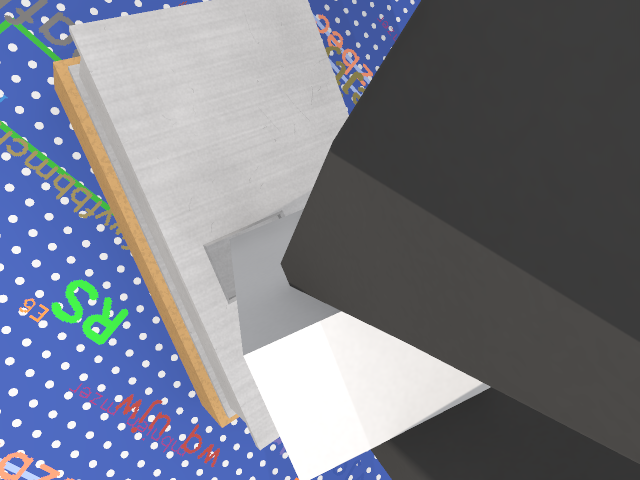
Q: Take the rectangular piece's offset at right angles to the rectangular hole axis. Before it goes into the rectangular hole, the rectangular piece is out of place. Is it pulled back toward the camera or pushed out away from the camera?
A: Pushed out
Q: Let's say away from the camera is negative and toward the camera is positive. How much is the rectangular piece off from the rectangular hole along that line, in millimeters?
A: -5 mm
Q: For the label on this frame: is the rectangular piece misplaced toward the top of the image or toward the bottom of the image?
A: Top
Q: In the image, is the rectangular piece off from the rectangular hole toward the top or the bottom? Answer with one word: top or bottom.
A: top
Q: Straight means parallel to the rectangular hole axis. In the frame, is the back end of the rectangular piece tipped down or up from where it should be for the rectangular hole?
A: down
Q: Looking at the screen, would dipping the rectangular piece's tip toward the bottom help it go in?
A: Yes
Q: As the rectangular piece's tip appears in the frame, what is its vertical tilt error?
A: Tip tilted up
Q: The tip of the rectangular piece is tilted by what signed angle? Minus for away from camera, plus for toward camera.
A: -16.4°
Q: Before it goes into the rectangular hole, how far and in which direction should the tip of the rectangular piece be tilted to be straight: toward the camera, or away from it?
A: 16.4° toward the camera
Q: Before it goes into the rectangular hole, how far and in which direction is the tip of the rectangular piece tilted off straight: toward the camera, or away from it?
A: 16.4° away from the camera
